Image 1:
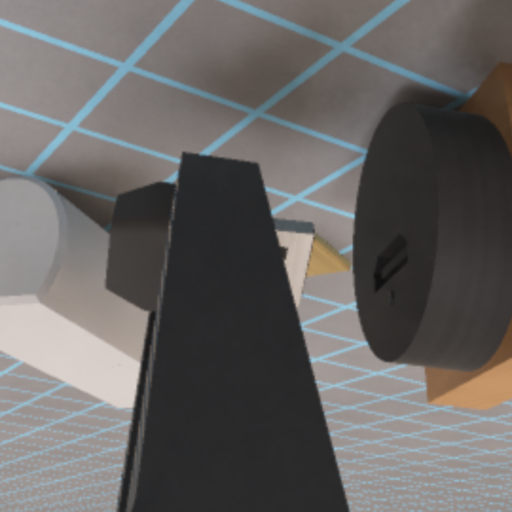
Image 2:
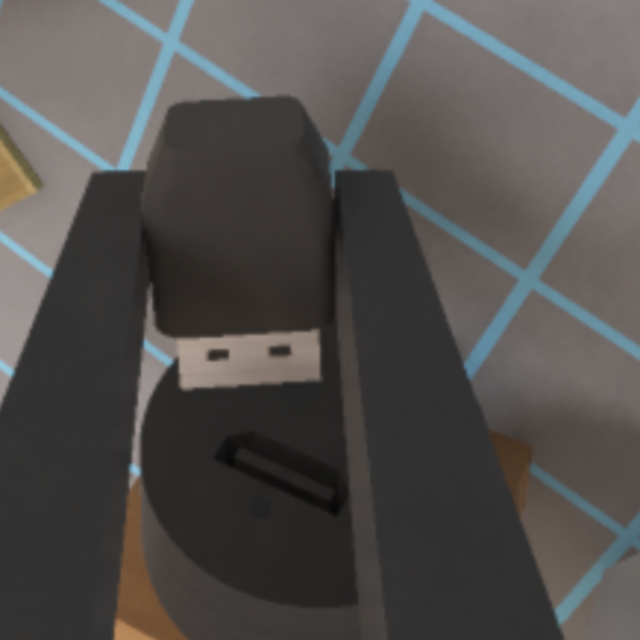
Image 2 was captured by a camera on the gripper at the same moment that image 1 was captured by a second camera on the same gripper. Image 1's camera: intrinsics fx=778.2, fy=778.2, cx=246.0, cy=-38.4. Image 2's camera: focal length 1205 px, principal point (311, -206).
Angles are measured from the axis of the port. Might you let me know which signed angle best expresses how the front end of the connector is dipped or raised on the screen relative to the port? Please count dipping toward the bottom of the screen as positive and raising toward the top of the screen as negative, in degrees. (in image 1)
-2°
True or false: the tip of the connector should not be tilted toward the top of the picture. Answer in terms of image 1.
True
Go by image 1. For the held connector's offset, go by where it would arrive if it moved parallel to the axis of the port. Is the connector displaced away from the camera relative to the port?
Yes
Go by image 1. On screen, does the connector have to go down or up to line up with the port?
Up
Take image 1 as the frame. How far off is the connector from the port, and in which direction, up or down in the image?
2 mm down
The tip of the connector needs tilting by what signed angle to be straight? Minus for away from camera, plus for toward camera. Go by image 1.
-4°
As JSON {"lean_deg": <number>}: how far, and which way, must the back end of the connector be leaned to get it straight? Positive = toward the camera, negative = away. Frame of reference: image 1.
{"lean_deg": 4}
